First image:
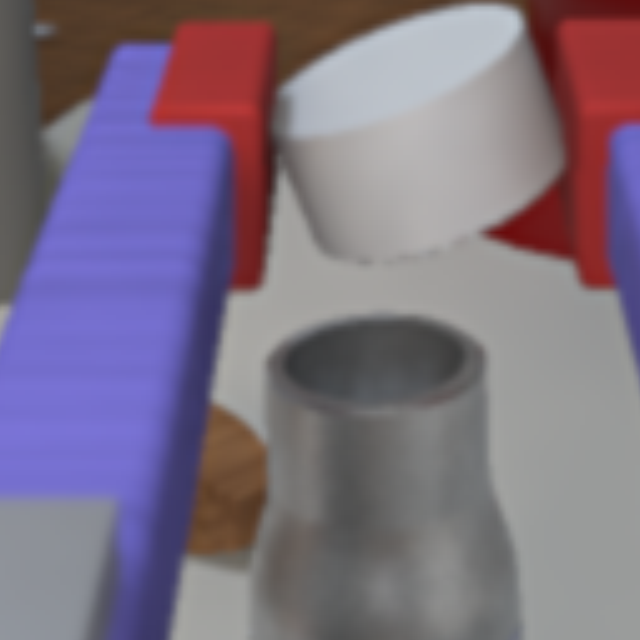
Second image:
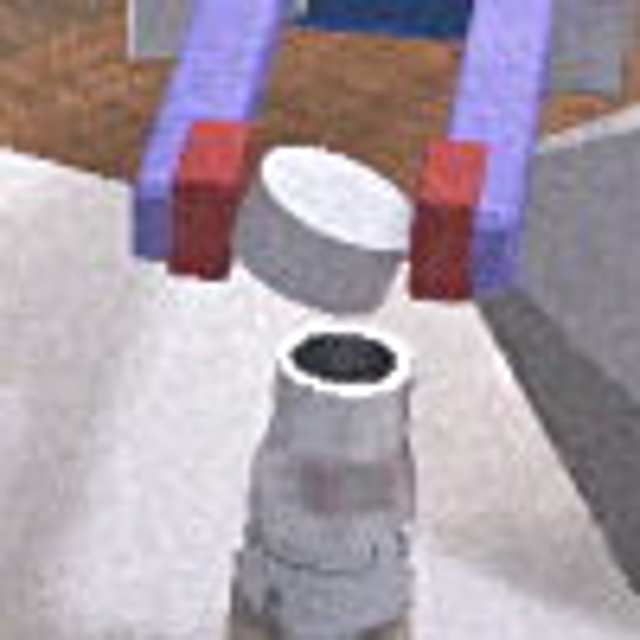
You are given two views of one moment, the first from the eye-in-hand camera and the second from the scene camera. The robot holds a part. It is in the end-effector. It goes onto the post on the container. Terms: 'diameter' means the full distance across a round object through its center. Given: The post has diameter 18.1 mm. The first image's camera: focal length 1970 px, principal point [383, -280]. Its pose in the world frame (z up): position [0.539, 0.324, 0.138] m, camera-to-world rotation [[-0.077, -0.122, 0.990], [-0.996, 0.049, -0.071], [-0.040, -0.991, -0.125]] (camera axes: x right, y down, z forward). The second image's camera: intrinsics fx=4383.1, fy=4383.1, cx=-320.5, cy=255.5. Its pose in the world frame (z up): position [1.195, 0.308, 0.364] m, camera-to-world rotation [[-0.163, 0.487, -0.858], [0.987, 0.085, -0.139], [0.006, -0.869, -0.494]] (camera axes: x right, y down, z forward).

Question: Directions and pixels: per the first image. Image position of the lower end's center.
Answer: [443, 191]
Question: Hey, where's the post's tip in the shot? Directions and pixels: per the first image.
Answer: [374, 358]
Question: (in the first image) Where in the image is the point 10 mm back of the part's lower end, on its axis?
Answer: [398, 81]
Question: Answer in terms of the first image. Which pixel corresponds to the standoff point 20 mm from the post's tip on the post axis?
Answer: [364, 122]
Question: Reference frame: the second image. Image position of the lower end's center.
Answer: [305, 266]
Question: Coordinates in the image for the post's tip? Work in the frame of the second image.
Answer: [344, 358]
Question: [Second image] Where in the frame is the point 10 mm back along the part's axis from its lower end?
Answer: [336, 204]
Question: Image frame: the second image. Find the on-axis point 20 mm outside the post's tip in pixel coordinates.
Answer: [357, 226]
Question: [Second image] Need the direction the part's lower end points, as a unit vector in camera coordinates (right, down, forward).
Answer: [-0.33, 0.79, 0.51]
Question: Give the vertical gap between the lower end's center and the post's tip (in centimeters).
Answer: 1.4
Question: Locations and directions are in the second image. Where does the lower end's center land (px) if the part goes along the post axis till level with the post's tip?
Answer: [297, 355]
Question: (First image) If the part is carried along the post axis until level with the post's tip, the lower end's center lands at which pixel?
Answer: [449, 351]
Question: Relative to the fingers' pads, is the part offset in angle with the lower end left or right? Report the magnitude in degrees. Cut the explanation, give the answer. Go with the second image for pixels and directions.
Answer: 21 degrees left
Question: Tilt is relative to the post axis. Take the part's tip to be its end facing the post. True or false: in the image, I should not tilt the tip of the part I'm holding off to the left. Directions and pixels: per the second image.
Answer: True
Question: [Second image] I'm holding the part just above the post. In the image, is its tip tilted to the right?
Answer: No
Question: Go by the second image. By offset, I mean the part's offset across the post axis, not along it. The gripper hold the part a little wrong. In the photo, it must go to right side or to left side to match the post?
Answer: Right side
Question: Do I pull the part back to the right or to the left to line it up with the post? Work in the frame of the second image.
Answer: right
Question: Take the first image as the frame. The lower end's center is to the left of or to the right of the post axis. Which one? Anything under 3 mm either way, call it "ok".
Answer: right
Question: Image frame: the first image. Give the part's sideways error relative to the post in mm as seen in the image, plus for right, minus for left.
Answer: +6 mm
